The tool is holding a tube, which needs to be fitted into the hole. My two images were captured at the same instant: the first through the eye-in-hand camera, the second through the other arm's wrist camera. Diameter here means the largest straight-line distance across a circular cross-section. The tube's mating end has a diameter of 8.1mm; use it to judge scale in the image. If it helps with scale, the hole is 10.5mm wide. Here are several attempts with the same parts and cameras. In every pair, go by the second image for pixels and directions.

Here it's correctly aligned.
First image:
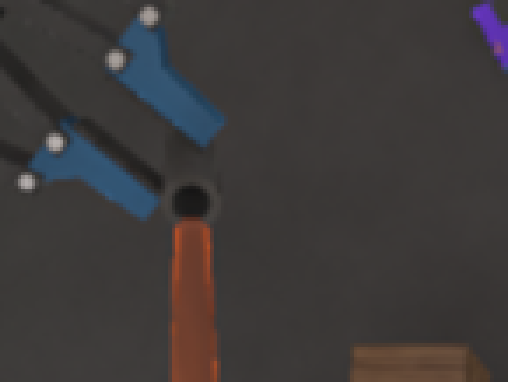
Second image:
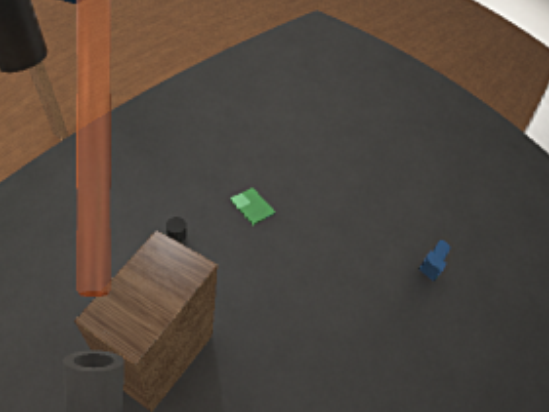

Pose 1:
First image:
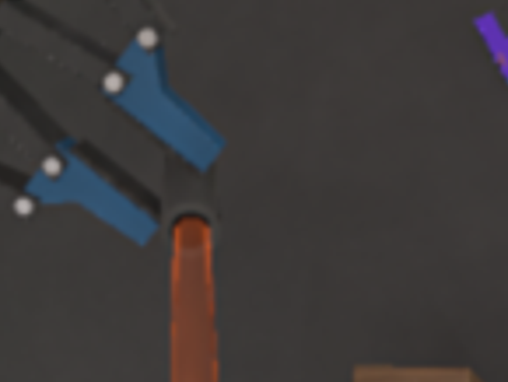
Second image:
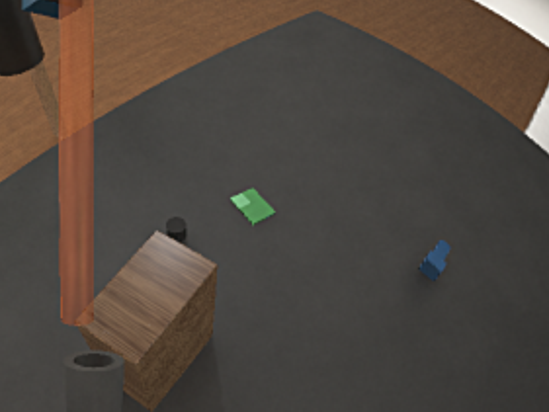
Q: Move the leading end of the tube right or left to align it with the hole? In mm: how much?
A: right, 4.0 mm
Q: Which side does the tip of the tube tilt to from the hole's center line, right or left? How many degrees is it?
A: 0°
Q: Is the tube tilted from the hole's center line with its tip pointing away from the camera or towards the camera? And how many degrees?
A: 0°
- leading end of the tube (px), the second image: [77, 321]

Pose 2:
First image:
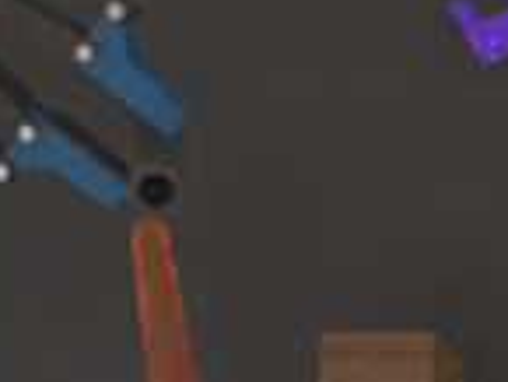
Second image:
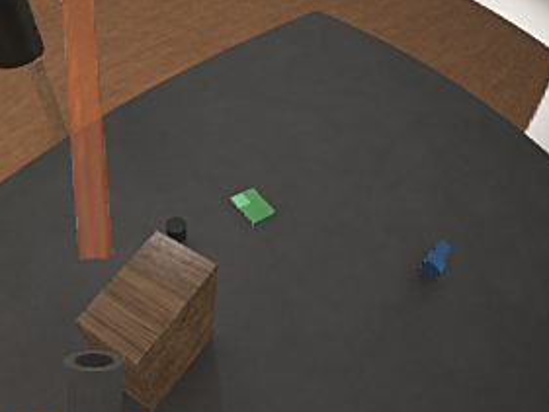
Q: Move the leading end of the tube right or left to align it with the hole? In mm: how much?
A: left, 0.4 mm
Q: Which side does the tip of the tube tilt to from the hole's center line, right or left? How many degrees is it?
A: right, 4°
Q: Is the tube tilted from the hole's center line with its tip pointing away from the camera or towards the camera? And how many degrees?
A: towards, 5°
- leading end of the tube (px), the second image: [95, 258]
